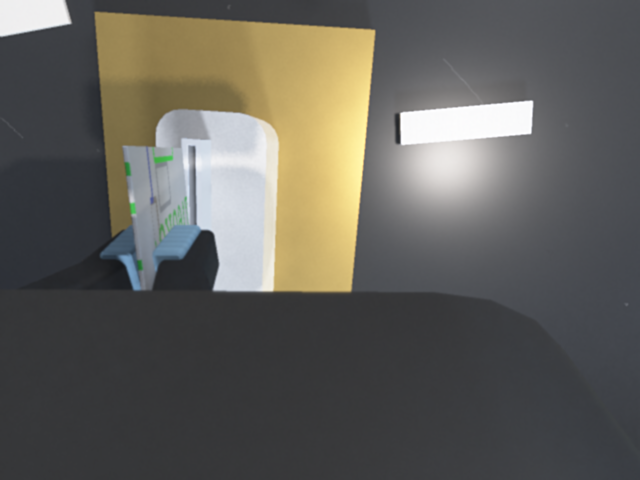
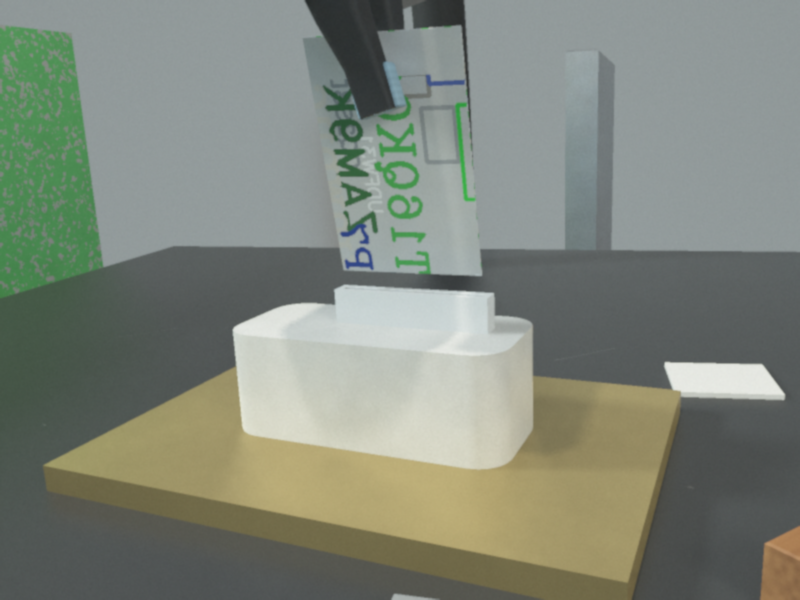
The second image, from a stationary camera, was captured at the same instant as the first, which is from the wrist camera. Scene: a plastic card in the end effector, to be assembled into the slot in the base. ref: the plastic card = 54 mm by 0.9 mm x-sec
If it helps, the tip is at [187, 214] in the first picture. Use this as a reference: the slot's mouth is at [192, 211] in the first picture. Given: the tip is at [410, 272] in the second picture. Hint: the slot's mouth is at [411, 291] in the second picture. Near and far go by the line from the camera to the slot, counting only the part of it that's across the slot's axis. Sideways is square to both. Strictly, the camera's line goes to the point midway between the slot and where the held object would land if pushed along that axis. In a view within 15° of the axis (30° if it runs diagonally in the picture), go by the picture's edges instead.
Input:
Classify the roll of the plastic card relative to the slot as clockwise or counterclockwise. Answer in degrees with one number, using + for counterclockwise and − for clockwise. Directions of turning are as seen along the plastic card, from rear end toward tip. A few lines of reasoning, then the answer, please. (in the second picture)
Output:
Across its tip, its midline runs from [347, 270] to [478, 275]
Matched to the slot, that would run from [349, 268] to [476, 277]
So it's rolled about 4° counterclockwise
Answer: +4

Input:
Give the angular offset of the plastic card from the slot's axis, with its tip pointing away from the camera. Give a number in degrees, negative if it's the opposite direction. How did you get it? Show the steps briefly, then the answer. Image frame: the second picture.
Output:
If it were straight, the plastic card would be seen about 78° from end-on
It's seen about 64° from end-on
Its rear end leans 78 - 64 = 14° towards the camera, so its tip points away from the camera
Answer: +14

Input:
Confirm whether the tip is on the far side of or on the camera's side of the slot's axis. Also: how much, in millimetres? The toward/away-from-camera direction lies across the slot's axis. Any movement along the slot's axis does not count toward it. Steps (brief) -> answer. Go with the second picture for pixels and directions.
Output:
The second picture: tip at [410, 272], slot at [411, 291]
The first picture: tip at [187, 214], slot at [192, 211]
Let g be the gap along the axis, d the offset away from the second picture's camera, and s the offset to the right in the second picture
s ≈ -0.1 mm
In the second picture it looks 6.9 mm out along the axis: 0.97 g + 0.22 d = 6.9
In the first picture it looks 2.5 mm out along the axis: 0.39 g + 0.92 d - 0.08 s = 2.5
Solving: g = 7.2 mm, d = -0.3 mm
Answer: 0.3 mm to the camera's side
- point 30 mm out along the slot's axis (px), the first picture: [162, 226]
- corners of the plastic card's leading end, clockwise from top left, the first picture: [180, 151], [182, 151], [193, 272], [191, 272]
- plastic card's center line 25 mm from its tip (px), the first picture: [179, 226]
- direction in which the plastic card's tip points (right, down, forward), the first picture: [-0.24, -0.23, 0.94]
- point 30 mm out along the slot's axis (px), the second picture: [408, 210]
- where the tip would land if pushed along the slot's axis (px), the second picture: [411, 291]
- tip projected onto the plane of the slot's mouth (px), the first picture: [193, 211]

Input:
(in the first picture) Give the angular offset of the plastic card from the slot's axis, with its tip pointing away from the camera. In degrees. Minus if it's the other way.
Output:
+14

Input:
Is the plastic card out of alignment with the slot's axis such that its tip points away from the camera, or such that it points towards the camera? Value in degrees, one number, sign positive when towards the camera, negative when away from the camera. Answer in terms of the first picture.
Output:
-14
